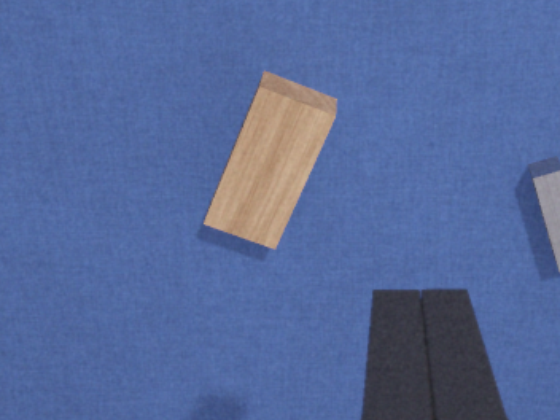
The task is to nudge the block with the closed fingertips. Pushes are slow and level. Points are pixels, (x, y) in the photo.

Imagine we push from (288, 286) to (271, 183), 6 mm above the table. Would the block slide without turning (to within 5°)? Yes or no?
Yes
